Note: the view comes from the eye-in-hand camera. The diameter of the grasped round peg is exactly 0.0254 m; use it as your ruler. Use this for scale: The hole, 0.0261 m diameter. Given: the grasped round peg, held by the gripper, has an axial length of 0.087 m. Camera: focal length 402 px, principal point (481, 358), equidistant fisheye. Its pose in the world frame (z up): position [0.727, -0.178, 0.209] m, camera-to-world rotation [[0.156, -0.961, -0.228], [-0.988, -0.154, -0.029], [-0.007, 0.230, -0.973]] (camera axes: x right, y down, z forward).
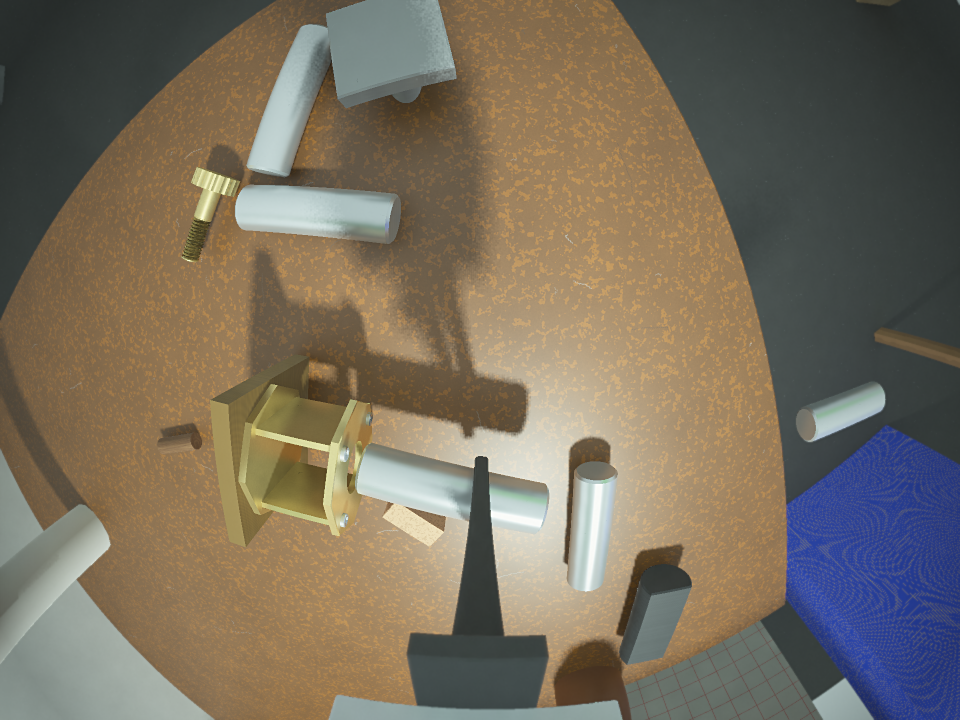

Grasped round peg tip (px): (362, 467)
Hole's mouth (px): (355, 467)
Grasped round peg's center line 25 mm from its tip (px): (413, 481)
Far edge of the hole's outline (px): (360, 468)
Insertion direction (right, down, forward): [-0.99, -0.15, -0.03]
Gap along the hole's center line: 3.9 mm
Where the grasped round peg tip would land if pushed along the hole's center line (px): (355, 465)

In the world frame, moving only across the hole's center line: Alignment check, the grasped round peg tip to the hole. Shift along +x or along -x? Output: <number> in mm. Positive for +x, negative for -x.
-1.0

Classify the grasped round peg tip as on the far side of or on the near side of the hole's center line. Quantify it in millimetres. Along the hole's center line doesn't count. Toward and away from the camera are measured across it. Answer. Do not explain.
Near side, 0.5 mm

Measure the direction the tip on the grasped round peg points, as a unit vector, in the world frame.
[0.08, 1.00, -0.03]

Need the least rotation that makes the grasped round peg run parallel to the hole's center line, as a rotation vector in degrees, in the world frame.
[2, 0, 4]
